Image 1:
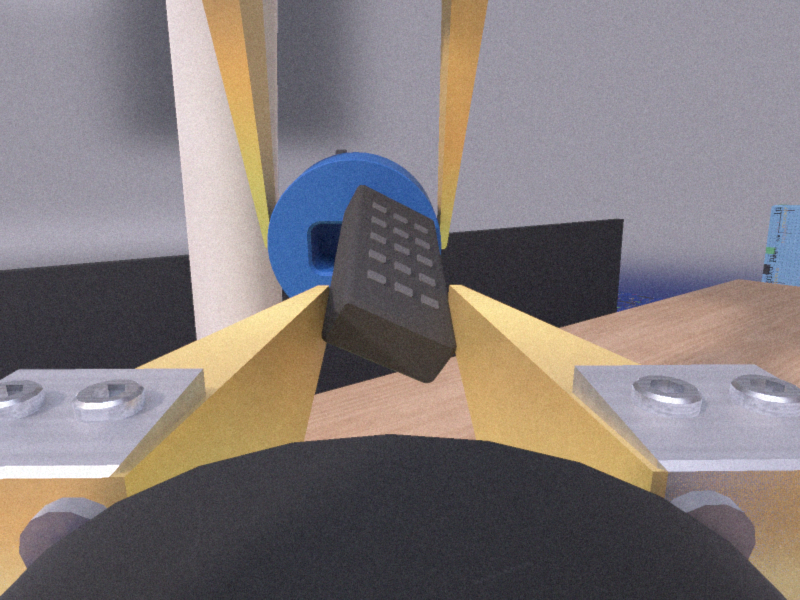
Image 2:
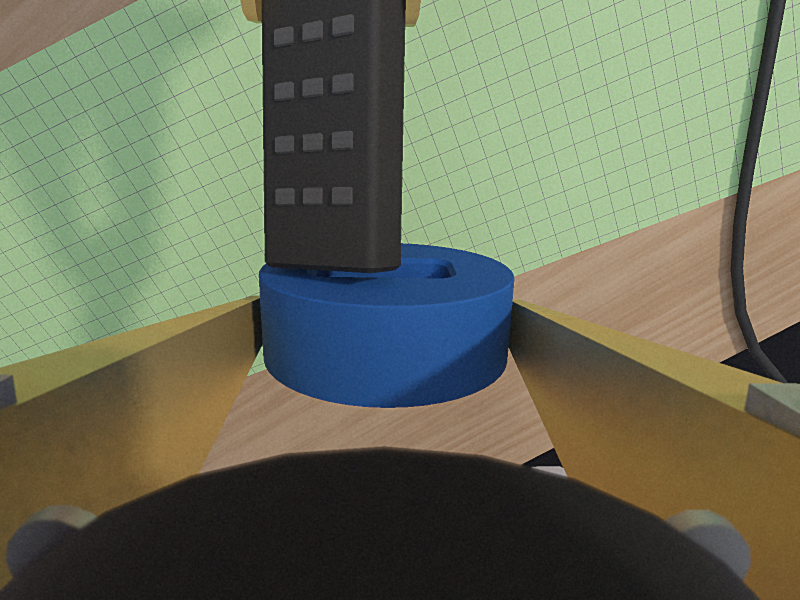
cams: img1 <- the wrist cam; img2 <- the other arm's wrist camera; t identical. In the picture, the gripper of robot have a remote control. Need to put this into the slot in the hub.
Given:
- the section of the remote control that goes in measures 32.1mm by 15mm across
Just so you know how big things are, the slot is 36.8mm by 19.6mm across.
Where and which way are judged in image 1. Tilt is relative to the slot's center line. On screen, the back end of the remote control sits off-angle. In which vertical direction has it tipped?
Down
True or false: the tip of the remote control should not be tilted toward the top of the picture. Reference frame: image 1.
True
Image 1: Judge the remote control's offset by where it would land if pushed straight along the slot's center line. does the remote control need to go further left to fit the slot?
yes
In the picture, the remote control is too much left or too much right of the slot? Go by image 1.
Too much right
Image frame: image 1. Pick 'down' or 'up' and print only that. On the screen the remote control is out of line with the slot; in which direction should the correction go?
down
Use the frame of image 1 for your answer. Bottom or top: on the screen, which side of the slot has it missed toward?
top
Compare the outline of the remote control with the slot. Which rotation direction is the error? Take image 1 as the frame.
Clockwise
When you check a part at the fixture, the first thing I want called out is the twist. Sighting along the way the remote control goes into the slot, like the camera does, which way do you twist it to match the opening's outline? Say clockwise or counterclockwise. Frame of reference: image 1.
counterclockwise
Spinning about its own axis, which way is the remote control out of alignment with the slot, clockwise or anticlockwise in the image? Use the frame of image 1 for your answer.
It's out clockwise.
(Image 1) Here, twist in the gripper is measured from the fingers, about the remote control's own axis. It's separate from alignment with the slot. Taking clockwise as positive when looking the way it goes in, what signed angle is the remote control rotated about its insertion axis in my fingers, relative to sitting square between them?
28°
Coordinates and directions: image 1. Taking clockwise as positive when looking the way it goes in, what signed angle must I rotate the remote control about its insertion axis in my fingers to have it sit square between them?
-28°
